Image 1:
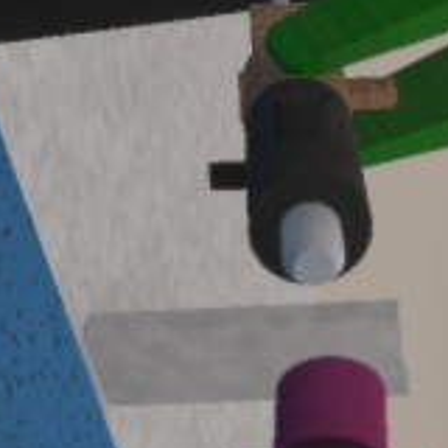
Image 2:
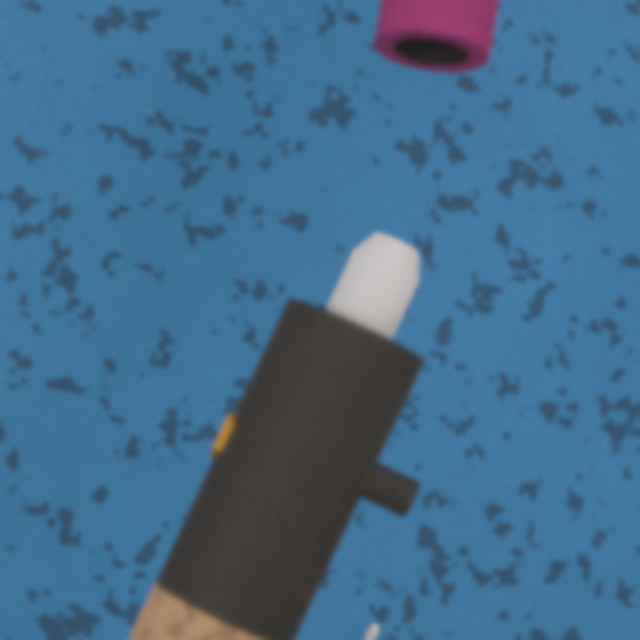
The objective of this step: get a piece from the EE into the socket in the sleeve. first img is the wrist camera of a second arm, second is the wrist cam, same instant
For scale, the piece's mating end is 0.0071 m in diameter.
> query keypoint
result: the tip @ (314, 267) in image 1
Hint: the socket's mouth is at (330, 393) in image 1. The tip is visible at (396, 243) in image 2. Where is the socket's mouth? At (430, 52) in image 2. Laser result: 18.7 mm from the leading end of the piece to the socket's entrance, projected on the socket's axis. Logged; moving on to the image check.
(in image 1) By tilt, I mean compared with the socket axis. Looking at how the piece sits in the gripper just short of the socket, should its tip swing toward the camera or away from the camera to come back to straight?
Its tip should swing 15° away from the camera.
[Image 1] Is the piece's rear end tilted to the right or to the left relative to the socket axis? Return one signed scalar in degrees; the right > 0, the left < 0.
-4
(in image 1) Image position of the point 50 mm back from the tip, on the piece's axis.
(295, 100)
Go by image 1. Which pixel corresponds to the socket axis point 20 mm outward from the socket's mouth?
(331, 259)
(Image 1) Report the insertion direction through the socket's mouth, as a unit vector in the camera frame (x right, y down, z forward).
[-0.01, 0.67, -0.74]
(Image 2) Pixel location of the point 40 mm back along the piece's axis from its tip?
(222, 615)
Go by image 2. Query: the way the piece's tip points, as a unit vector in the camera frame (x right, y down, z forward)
[0.43, -0.91, 0.01]
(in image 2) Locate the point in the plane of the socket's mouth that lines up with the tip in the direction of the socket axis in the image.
(427, 58)
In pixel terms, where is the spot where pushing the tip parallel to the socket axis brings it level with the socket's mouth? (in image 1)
(312, 393)
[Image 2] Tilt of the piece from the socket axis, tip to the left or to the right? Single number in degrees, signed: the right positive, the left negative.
16
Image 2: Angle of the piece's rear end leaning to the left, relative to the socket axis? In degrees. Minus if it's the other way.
16
